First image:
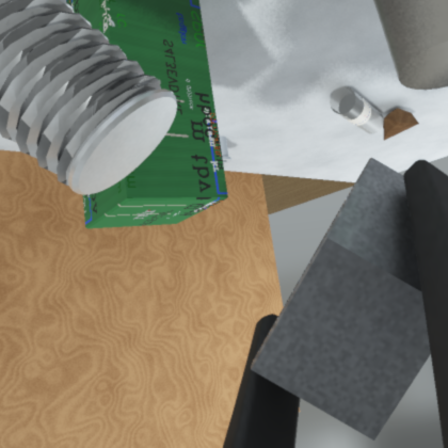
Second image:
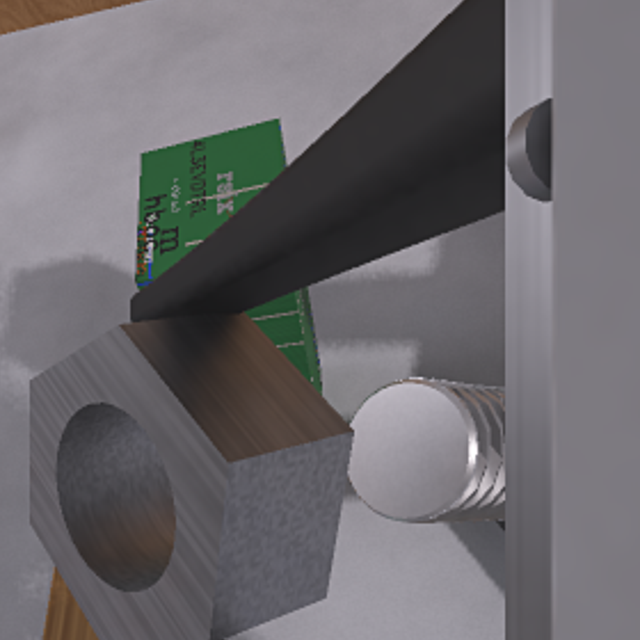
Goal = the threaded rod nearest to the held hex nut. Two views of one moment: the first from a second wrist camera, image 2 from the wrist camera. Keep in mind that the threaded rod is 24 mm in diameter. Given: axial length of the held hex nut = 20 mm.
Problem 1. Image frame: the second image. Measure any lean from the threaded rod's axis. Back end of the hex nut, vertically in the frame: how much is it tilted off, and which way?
11°, down
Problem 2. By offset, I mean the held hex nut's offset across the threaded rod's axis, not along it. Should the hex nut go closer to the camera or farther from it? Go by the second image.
Closer
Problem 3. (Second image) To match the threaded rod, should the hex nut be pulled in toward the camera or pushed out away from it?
Pulled in
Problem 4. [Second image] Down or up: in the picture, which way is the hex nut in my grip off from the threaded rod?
down
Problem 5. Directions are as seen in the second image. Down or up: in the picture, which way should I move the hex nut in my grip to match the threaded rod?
up
